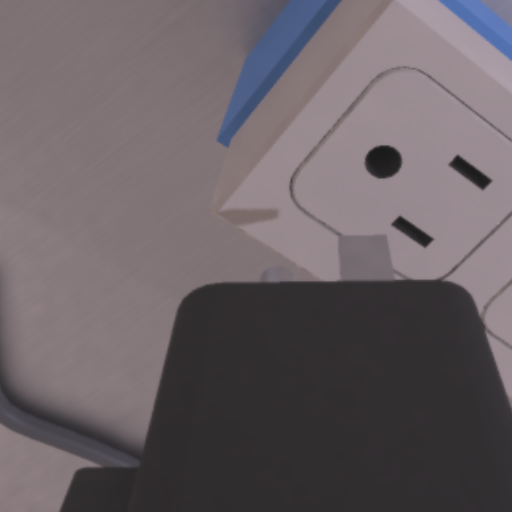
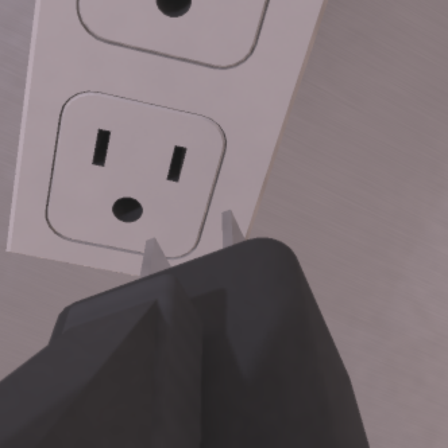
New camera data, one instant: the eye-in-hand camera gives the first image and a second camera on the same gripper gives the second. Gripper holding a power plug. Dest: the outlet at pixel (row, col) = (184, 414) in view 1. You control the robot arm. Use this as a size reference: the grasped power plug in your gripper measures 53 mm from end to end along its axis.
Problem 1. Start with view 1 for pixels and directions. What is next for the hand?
Twist the power plug 36.7° clockwise, as seen from its tail end. Shift the power plug 14.1 mm right and 6.7 mm to the near side. Then slide it straight in.
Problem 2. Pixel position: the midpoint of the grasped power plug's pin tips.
(321, 277)
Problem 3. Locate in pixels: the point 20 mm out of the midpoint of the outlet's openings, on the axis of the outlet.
(434, 267)
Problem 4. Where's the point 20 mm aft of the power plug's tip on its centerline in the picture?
(326, 396)
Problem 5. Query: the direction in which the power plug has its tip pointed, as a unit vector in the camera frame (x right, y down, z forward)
[-0.07, -0.45, 0.89]
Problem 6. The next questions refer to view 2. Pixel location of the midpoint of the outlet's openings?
(133, 181)
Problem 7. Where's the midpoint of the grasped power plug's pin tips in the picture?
(209, 264)
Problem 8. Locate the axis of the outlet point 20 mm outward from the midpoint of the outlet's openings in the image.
(114, 256)
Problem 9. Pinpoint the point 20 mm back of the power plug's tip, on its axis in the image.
(208, 359)
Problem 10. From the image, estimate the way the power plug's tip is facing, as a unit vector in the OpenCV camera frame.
[-0.03, -0.38, 0.92]
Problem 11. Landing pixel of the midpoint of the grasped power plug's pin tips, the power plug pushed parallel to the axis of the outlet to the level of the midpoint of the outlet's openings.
(209, 224)
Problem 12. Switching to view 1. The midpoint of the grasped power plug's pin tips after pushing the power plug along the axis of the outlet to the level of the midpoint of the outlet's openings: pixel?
(322, 232)
